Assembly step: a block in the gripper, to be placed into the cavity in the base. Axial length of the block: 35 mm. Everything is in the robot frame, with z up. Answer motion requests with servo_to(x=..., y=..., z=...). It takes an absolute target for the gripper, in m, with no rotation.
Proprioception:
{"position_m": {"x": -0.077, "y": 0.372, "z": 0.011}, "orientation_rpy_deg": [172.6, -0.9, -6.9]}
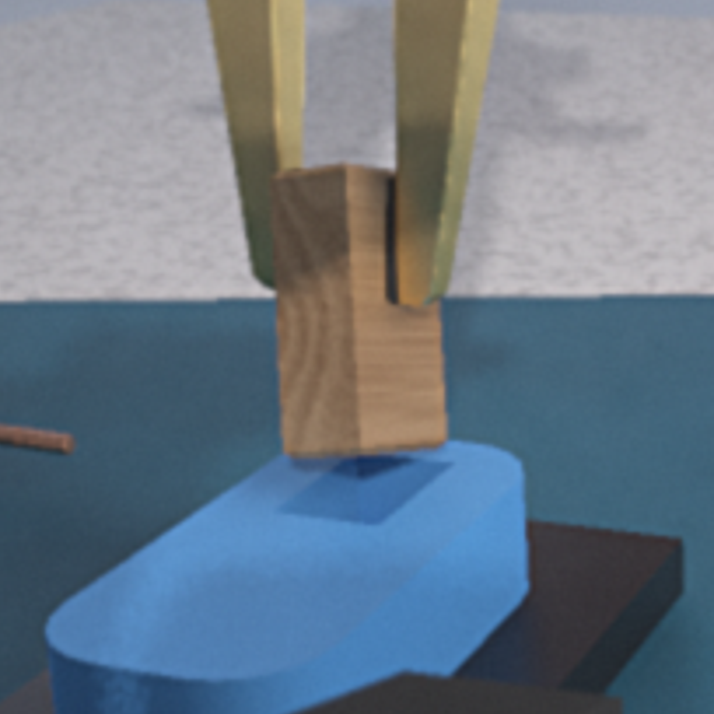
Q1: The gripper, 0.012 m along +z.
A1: servo_to(x=-0.077, y=0.372, z=0.023)
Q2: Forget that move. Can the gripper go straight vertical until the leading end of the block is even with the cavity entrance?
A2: servo_to(x=-0.077, y=0.372, z=0.007)
